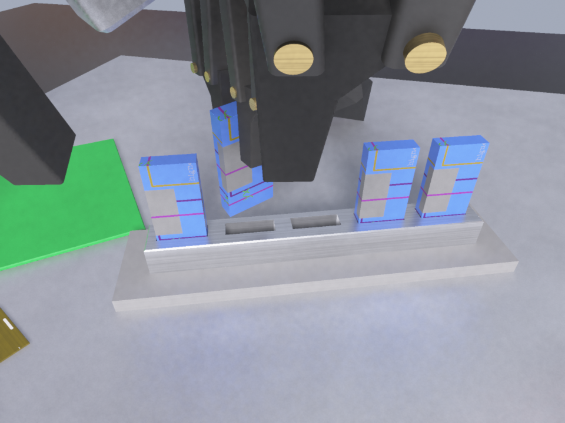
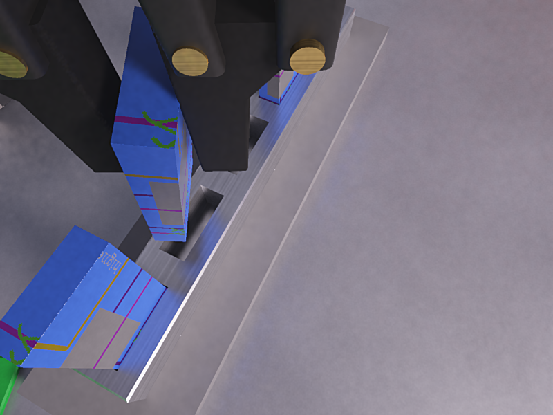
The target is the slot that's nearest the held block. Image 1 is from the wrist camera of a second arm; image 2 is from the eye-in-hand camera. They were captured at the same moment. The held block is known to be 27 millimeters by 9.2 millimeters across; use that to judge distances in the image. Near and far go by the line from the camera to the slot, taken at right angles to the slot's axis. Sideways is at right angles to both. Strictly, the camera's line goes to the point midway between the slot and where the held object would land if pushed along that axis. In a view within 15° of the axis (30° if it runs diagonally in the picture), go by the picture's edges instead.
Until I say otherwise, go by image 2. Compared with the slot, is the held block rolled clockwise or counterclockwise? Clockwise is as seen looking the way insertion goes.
counterclockwise
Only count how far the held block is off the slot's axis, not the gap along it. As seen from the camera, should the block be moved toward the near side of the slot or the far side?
near
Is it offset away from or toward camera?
Away
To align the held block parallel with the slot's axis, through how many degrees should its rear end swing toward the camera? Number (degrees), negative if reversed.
-10
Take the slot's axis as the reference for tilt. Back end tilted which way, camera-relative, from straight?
Toward the camera.
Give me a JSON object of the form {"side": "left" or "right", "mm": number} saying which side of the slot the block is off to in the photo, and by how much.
{"side": "left", "mm": 1.9}
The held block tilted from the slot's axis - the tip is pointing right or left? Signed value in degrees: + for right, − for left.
-7
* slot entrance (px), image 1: (250, 227)
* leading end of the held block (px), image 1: (247, 201)
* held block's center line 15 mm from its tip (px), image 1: (246, 182)
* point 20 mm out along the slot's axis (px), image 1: (248, 198)
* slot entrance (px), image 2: (192, 221)
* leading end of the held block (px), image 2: (174, 199)
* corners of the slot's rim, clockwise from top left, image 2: (200, 185), (224, 195), (184, 261), (159, 248)
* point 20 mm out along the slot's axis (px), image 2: (180, 197)
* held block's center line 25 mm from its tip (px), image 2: (169, 167)
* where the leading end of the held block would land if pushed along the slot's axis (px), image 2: (185, 218)
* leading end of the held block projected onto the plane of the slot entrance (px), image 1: (249, 223)
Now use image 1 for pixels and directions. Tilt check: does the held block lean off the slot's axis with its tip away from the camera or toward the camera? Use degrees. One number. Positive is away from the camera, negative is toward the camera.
12
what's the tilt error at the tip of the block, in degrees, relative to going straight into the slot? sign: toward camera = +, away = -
-12°
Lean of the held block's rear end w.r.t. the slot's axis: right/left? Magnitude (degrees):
0°
